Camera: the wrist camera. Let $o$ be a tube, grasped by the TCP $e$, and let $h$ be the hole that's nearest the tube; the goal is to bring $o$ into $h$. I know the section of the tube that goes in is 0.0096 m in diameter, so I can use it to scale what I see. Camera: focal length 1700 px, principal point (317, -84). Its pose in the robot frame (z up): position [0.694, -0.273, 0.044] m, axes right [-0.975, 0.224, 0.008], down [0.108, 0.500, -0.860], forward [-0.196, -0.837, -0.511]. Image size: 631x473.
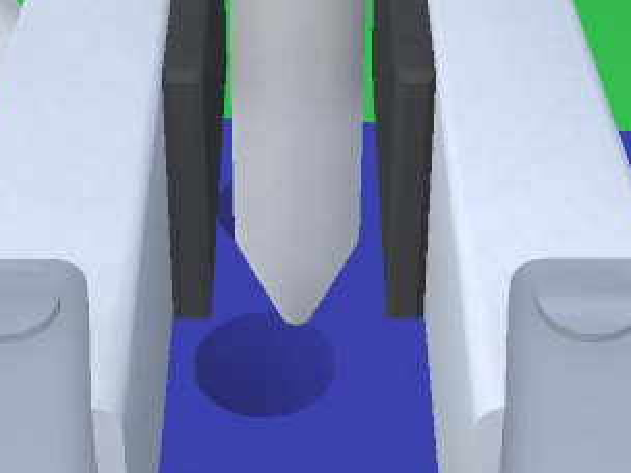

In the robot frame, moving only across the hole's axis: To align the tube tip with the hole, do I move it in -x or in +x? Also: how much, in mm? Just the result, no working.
+x, 2.3 mm

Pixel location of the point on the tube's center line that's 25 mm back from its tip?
(297, 56)

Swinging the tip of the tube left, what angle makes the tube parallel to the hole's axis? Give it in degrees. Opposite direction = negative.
0

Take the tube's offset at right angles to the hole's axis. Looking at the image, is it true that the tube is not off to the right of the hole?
No

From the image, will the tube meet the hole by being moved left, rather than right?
Yes

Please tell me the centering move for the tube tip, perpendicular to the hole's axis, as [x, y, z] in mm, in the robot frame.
[2.3, -1.5, 0.0]

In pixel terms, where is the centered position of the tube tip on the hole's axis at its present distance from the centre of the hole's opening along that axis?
(264, 305)

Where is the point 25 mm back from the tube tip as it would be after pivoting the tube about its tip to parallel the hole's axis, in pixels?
(296, 56)

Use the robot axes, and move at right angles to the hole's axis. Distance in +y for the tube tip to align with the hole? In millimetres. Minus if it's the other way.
-1.5

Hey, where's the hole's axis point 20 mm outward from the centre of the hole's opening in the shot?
(262, 171)

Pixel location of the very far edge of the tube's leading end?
(296, 302)

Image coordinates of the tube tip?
(296, 313)

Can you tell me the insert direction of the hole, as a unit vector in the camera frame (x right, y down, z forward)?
[-0.01, 0.86, 0.51]

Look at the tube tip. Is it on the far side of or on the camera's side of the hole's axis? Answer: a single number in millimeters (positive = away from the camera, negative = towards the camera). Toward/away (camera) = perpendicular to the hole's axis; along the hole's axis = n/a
-1.0

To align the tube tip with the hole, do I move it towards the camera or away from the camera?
away

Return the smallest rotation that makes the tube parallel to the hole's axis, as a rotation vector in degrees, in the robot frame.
[0, 0, 0]

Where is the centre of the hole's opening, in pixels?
(264, 362)

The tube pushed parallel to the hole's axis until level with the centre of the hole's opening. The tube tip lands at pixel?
(296, 371)

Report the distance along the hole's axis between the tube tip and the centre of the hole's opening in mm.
6.3 mm
